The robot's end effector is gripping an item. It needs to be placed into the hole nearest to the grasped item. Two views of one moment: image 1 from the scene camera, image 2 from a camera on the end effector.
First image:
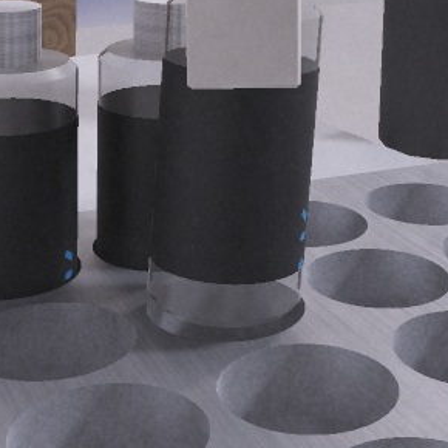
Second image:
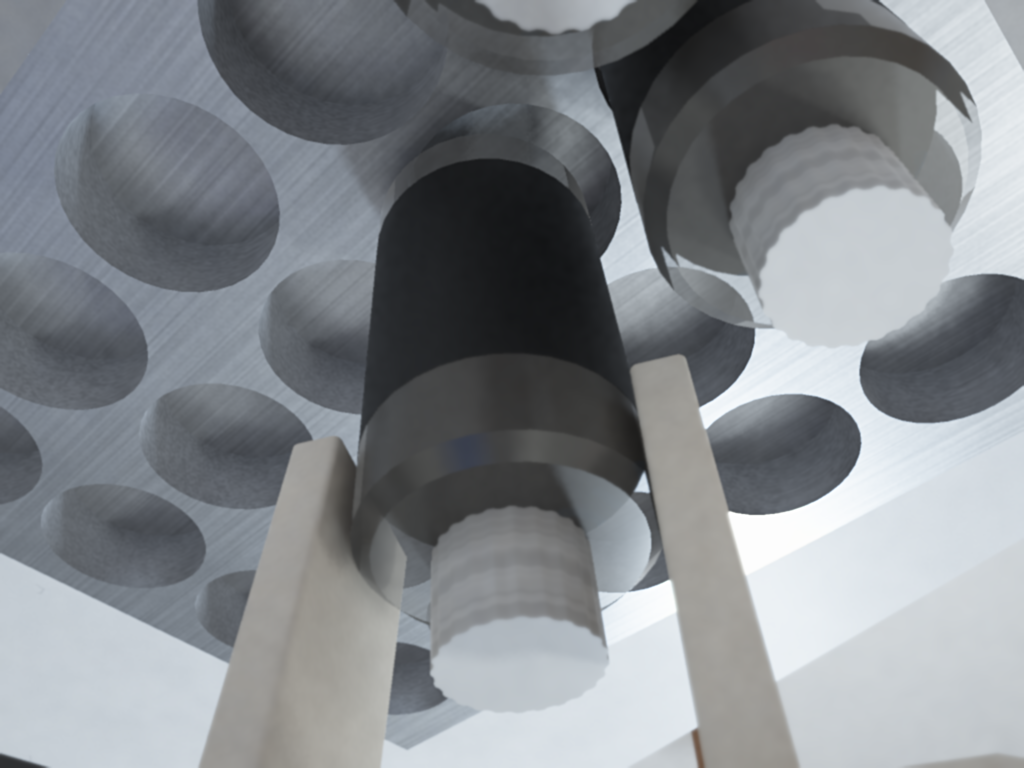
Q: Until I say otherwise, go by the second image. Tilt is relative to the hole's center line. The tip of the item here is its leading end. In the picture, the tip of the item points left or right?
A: left
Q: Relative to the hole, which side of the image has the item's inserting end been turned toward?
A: Left
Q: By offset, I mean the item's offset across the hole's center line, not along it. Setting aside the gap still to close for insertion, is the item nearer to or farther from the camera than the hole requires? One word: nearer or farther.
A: farther
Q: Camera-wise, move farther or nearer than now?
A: Nearer
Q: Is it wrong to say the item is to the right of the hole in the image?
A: Yes
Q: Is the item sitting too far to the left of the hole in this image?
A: Yes
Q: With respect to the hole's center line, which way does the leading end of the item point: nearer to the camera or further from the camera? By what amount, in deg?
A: Nearer, 1.7°
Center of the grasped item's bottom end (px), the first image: (223, 299)
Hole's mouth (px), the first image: (226, 305)
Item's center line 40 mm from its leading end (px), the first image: (237, 112)
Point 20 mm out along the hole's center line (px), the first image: (228, 216)
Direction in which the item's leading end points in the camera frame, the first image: [-0.08, 0.99, 0.11]
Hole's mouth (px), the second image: (513, 208)
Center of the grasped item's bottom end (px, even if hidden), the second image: (484, 225)
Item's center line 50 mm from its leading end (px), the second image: (503, 458)
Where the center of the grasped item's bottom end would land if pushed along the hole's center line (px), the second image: (484, 214)
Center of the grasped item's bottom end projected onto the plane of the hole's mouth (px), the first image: (223, 315)
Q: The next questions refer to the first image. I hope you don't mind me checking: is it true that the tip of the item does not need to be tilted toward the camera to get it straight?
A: Yes
